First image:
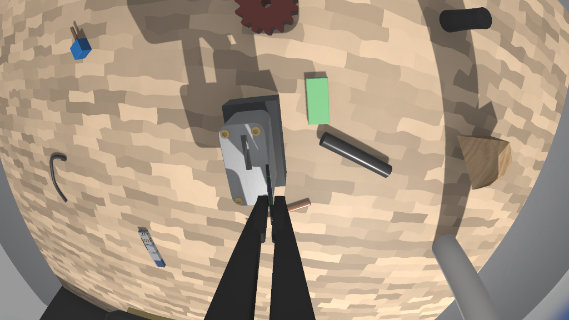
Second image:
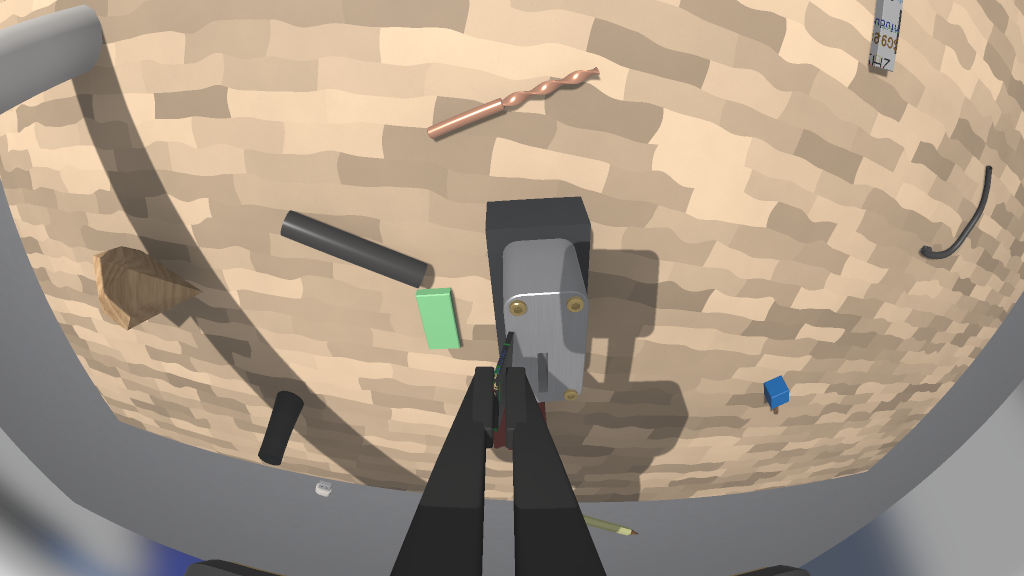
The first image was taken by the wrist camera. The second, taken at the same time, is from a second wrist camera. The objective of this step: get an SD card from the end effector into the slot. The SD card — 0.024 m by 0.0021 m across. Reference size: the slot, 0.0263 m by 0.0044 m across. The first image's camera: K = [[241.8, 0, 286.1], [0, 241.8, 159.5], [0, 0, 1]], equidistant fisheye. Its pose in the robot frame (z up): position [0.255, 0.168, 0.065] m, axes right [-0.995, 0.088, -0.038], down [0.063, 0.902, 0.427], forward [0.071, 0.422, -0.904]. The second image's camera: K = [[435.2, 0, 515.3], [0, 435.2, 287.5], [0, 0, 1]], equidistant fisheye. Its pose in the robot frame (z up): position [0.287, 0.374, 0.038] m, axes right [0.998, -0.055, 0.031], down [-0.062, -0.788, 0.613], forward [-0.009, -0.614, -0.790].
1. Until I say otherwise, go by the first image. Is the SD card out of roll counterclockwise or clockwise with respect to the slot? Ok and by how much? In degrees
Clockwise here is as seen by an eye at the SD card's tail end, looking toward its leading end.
clockwise, 5°
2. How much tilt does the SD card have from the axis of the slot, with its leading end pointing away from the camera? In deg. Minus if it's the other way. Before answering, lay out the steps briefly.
Leading end at [267, 176]
30 mm back along its center line: [271, 212]
If it were straight, that would be at [262, 201]
The difference has a component of 9.3 px away from the camera
At about 1.34 px/mm, that's 9.3 / 1.34 = 6.9 mm
Its tail end leans asin(6.9 / 30) = 13° that way, so its leading end points toward the camera
So: -13
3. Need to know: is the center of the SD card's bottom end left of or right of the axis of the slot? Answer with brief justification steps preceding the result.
Leading end at [267, 176], slot at [246, 153]
Gap along the axis ≈ 5.2 mm
Pushed straight in, it lands at [268, 173]
Its miss has a component of 27.2 px right
Scale that way ≈ 1.43 px/mm
Offset = 27.2 / 1.43 = 19.0 mm
So: right
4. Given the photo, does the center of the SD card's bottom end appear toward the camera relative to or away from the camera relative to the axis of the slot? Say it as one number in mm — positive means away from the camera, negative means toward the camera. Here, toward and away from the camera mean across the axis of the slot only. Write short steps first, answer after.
The first image: leading end at [267, 176], slot at [246, 153]
The second image: leading end at [509, 358], slot at [543, 373]
Let g be the gap along the axis, d the offset away from the first image's camera, and s the offset to the right in the first image
s ≈ 19.1 mm
In the first image it looks 8.5 mm out along the axis: 0.44 g + 0.89 d - 0.12 s = 8.5
In the second image it looks -7.3 mm out along the axis: 0.76 g - 0.58 d - 0.3 s = -7.3
Solving: g = 5.2 mm, d = 9.5 mm
So: 9.5
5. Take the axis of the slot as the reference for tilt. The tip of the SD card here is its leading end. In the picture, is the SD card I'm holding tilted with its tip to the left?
Yes
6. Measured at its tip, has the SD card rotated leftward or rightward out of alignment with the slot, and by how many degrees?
Leftward, 15°
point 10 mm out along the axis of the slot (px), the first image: [243, 159]
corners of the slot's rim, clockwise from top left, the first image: [240, 135], [246, 134], [252, 169], [246, 170]
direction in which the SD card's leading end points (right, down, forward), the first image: [-0.14, -0.68, 0.72]
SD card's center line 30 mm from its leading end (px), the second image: [497, 400]
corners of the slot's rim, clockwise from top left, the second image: [537, 353], [548, 352], [548, 392], [538, 392]
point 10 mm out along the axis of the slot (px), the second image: [544, 391]
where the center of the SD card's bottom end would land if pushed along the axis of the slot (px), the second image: [509, 349]
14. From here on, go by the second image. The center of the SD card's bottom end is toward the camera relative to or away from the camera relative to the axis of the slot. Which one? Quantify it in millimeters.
toward, 16.7 mm
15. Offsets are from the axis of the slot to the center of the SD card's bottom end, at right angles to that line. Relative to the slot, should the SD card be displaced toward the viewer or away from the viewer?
Away from the viewer
